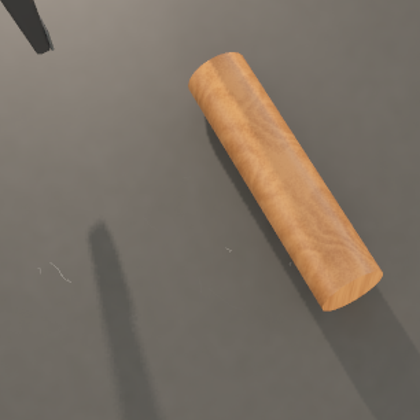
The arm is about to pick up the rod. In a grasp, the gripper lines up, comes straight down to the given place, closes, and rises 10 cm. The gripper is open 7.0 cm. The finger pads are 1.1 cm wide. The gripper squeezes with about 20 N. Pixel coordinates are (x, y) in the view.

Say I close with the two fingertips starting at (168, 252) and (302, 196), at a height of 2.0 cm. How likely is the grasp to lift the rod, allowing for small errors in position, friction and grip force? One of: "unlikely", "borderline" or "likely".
unlikely
